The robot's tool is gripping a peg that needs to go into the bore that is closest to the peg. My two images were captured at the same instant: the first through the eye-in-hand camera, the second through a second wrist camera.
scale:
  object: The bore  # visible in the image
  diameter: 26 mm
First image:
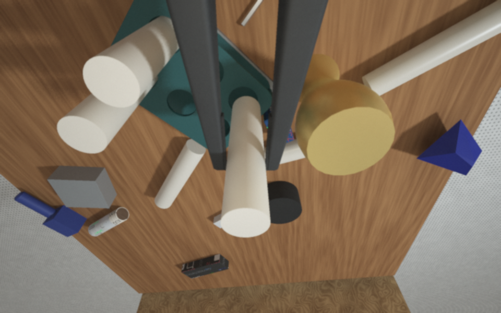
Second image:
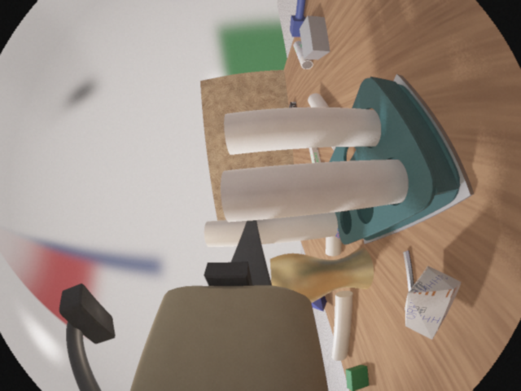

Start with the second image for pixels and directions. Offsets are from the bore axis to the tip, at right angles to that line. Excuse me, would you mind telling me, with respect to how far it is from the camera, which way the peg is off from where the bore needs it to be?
Too far from the camera
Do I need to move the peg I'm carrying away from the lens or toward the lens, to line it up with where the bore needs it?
I need to move it toward the lens.
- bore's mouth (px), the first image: x=243, y=100
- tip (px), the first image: x=246, y=109
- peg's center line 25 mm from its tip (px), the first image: x=246, y=125
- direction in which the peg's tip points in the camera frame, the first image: [-0.01, -0.64, 0.77]
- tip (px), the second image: x=332, y=223
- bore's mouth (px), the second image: x=345, y=220
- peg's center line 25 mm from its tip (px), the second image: x=306, y=226
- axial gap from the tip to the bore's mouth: 11.5 mm
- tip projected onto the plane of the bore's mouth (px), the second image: x=344, y=221
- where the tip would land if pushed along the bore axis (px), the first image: x=246, y=102
